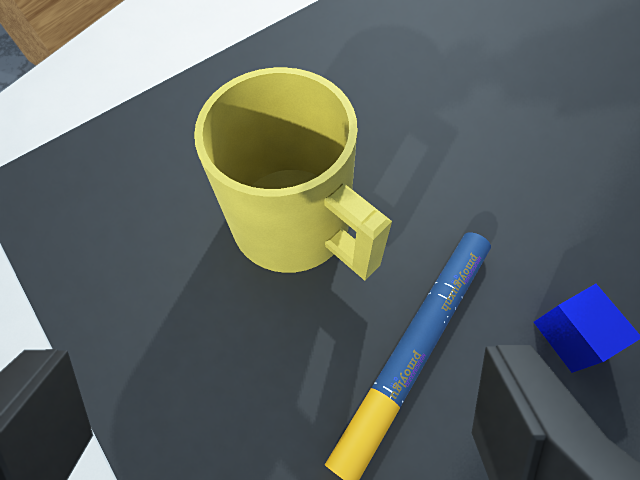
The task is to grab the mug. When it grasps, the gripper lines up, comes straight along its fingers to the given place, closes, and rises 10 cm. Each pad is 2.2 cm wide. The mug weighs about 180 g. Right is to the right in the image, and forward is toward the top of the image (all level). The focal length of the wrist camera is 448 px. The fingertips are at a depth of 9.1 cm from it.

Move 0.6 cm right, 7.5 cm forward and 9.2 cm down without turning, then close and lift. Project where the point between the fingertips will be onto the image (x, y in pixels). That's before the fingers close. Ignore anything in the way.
(319, 247)

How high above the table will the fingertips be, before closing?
4.8 cm

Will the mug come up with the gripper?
Yes
